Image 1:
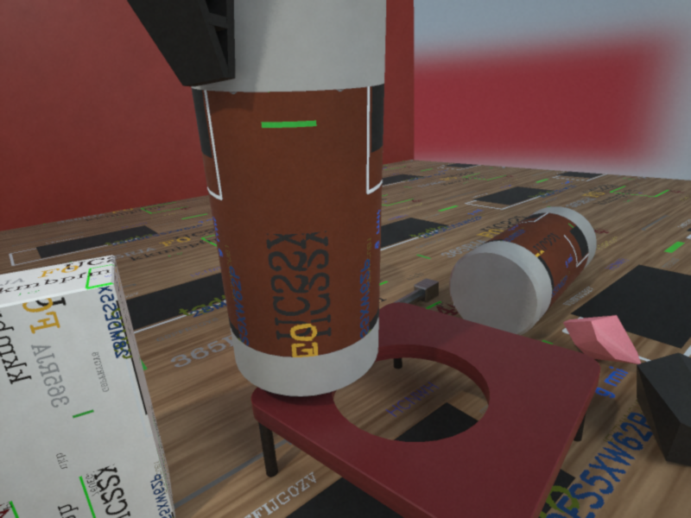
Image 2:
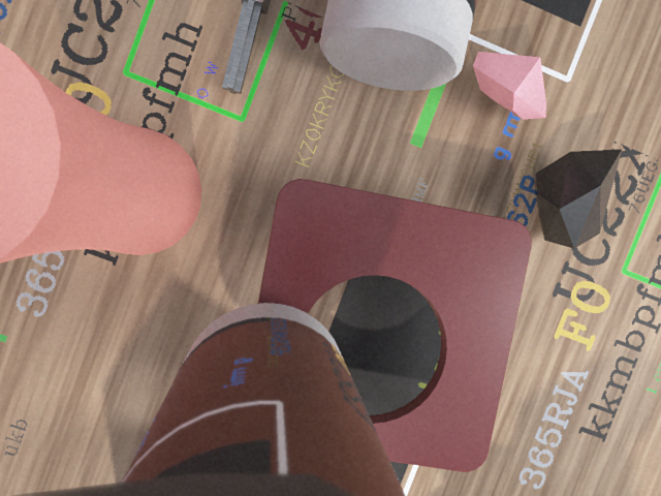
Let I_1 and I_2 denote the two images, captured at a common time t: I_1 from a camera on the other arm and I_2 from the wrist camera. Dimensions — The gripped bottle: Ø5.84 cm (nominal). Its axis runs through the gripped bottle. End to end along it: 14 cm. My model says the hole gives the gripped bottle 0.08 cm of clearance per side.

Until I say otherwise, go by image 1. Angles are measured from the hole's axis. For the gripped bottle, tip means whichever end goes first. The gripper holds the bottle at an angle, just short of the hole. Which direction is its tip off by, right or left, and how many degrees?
Left, 2 degrees
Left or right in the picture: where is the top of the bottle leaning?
Right
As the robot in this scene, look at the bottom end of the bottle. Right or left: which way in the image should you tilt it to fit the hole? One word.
right
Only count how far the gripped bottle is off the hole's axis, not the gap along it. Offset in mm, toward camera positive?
-14.9 mm
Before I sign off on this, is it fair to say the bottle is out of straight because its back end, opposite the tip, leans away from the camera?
No
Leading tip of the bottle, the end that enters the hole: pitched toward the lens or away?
Away
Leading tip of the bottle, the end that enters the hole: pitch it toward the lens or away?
Toward the lens
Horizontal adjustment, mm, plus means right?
39.7 mm
